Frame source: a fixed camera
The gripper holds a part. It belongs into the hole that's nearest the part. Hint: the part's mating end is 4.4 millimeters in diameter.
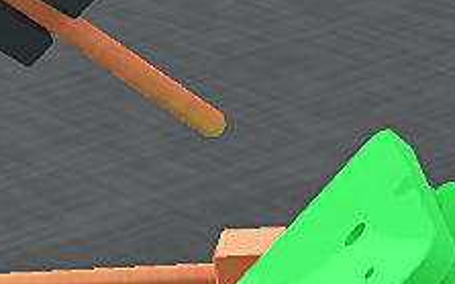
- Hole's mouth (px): (355, 234)
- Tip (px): (220, 129)
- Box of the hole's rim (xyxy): [344, 222, 365, 246]
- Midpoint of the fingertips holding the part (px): (33, 12)
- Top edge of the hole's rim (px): (364, 222)
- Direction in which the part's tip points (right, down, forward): [0.60, 0.46, 0.66]
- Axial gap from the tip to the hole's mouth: 27.9 mm
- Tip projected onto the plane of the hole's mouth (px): (350, 233)

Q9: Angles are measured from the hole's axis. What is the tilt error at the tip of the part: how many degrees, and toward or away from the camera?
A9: 16.9° away from the camera

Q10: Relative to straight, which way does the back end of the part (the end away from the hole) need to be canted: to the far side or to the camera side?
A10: Far side

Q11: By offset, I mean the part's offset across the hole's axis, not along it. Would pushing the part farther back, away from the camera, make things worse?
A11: Yes

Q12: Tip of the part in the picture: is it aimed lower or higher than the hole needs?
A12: higher
